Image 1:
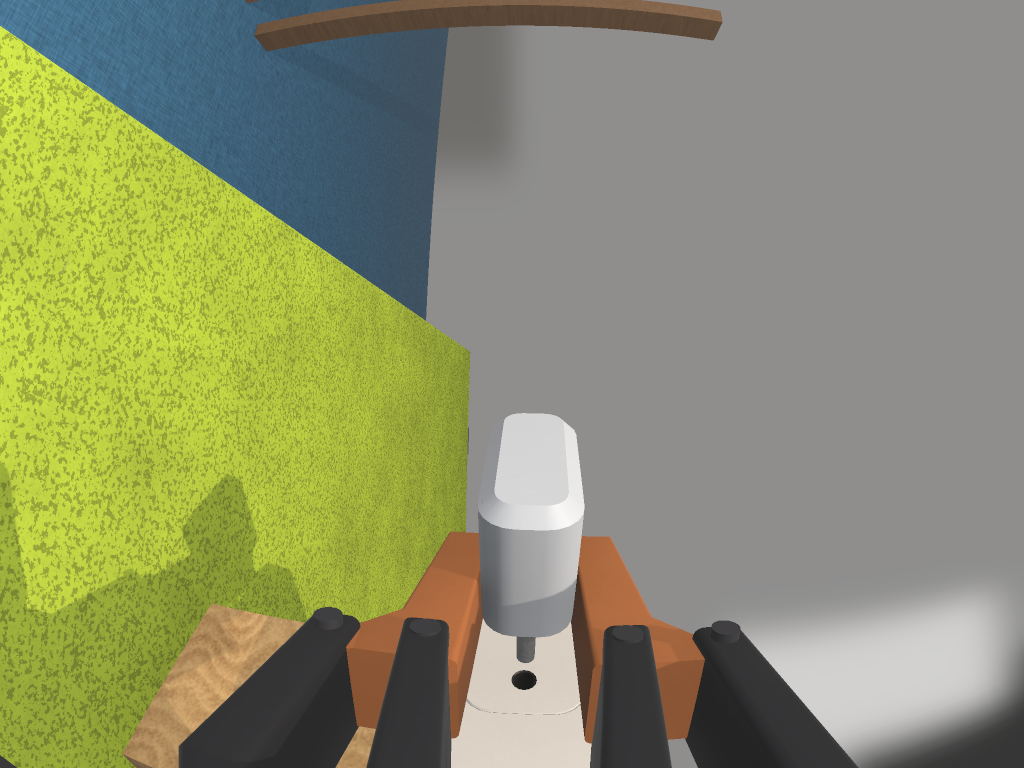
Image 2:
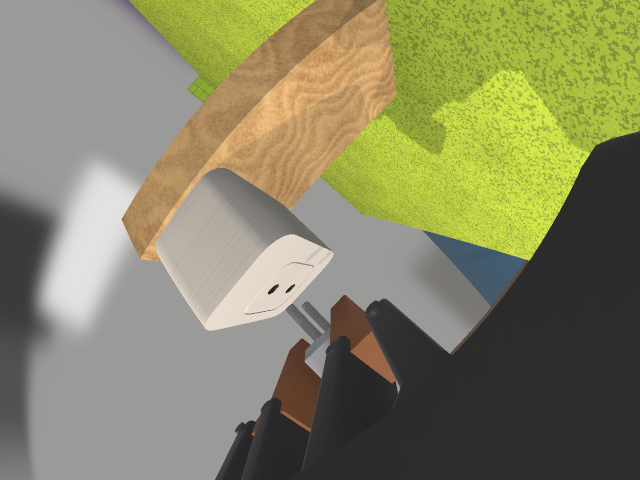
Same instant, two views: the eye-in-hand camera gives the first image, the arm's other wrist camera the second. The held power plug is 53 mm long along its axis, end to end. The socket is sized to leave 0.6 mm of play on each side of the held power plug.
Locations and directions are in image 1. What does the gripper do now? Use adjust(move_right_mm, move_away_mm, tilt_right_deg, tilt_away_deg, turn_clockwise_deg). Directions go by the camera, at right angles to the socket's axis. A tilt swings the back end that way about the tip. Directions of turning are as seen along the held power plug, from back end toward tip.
adjust(-0.1, 0.3, 0, 0, 0)
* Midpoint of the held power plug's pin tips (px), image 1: [526, 628]
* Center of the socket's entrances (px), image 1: [525, 651]
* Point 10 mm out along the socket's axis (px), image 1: [526, 628]
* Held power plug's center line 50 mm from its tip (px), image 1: [532, 464]
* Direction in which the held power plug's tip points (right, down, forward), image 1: [-0.01, 0.92, 0.39]
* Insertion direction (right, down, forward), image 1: [-0.01, 0.92, 0.39]
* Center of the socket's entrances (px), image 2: [282, 289]
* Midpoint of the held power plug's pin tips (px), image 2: [297, 305]
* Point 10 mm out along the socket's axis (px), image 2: [296, 304]
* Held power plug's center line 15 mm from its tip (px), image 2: [319, 329]
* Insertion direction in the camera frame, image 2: [-0.69, -0.65, 0.31]
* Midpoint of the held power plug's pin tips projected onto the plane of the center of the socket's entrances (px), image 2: [282, 289]
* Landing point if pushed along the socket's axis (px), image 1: [525, 652]
